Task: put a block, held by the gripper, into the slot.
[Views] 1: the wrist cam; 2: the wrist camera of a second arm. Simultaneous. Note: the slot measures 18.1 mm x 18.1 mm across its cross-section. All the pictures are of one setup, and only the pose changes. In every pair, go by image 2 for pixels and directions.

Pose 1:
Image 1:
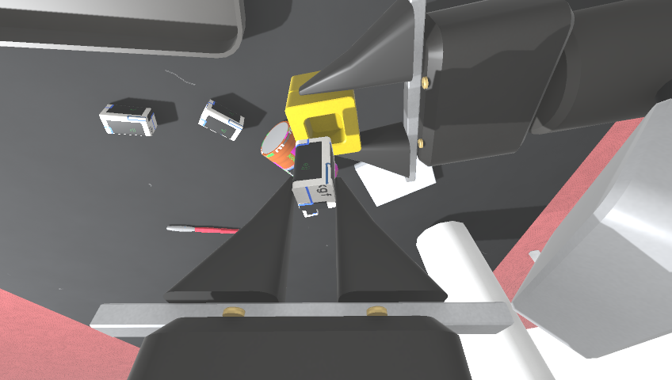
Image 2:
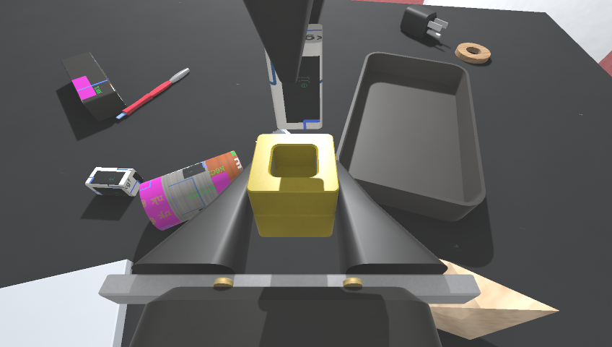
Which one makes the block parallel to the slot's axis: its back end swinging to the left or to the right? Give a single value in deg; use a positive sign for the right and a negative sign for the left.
3
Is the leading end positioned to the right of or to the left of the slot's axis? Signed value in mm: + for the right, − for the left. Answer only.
3
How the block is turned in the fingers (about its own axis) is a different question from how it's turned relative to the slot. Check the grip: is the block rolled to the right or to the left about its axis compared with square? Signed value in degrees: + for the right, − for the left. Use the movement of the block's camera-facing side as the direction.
10
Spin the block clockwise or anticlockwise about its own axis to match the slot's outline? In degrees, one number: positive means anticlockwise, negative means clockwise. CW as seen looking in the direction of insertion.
3
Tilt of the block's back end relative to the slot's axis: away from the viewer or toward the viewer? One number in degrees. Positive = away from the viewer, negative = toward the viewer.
0
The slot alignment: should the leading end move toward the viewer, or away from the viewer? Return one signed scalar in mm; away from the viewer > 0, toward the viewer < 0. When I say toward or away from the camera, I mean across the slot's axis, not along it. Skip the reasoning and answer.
-4
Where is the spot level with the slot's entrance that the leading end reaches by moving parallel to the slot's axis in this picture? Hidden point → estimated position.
[301, 152]
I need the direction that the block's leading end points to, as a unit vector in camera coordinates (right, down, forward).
[0.05, 0.68, 0.73]

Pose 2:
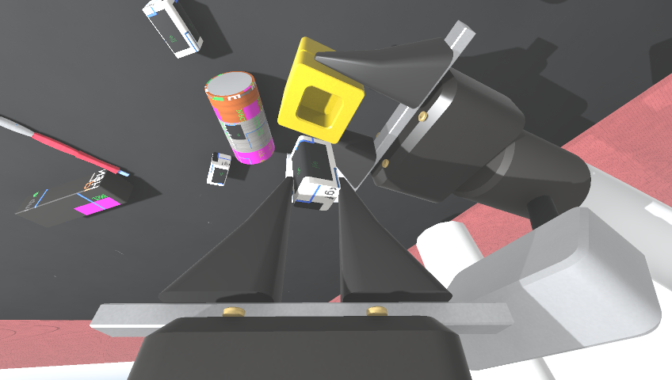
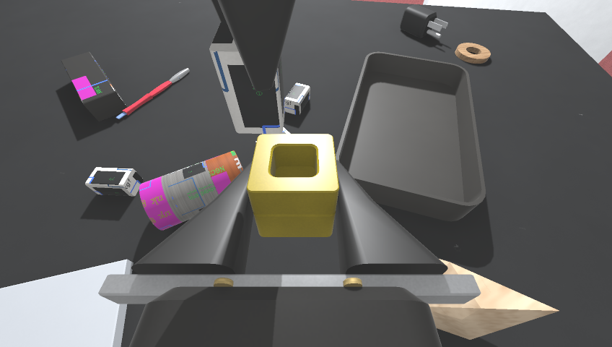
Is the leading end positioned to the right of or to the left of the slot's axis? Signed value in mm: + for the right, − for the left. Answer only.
-10
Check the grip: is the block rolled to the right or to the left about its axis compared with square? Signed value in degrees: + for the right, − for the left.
-23
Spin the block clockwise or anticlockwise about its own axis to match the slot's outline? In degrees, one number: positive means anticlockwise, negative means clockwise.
0
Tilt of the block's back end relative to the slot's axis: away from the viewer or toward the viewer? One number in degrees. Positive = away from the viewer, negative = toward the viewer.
-9
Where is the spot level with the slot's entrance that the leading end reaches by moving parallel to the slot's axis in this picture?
[268, 159]
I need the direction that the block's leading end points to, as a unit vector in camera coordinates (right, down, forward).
[-0.01, 0.56, 0.83]

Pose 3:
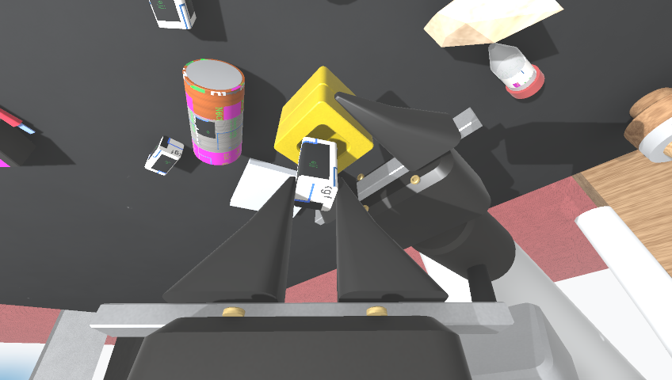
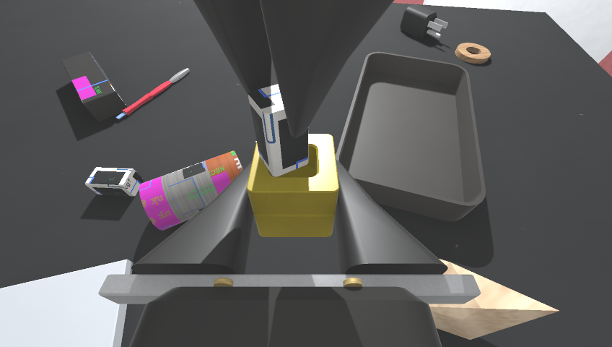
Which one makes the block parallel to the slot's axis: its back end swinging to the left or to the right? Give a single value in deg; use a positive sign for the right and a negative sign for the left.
0
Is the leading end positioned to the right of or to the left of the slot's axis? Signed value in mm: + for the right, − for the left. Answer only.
-4
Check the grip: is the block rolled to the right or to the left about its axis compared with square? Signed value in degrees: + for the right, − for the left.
-13
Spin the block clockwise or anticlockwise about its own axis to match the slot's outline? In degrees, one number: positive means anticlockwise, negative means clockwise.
-30
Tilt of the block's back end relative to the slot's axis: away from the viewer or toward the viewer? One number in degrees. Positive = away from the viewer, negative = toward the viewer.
0
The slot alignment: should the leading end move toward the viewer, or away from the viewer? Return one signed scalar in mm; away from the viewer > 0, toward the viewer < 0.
-1
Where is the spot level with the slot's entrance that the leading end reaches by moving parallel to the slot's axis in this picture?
[283, 158]
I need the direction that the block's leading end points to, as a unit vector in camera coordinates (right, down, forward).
[0.00, 0.69, 0.73]

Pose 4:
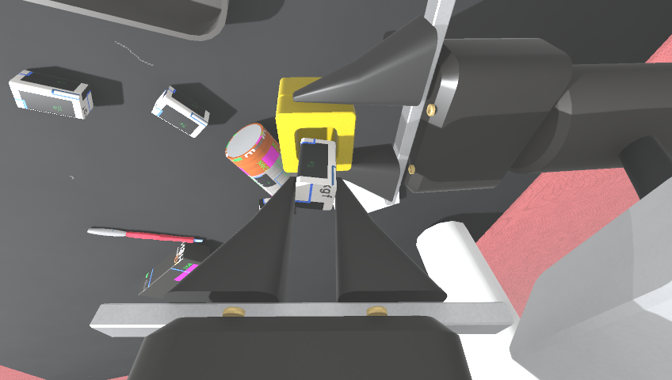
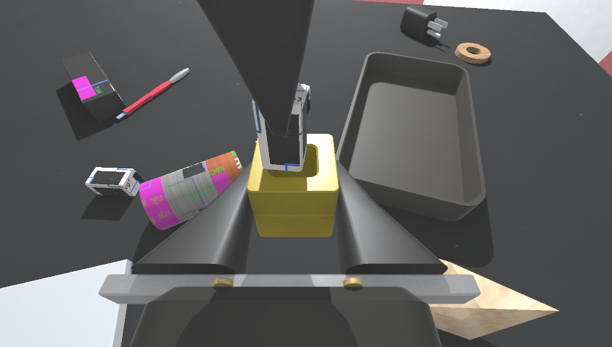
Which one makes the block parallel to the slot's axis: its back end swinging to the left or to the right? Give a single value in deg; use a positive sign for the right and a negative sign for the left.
0
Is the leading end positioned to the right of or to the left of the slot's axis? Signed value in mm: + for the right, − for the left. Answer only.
-3
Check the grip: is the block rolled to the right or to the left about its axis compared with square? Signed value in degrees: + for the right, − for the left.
-7
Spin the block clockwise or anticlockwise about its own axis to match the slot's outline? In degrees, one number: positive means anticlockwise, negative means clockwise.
7
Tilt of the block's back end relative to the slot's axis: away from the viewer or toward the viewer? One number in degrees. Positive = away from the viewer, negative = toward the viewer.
4
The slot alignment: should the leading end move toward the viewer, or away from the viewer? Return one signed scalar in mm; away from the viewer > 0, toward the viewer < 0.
0
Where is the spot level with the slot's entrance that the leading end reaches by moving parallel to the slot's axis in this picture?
[285, 159]
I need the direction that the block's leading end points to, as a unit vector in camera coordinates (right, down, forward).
[0.00, 0.73, 0.68]
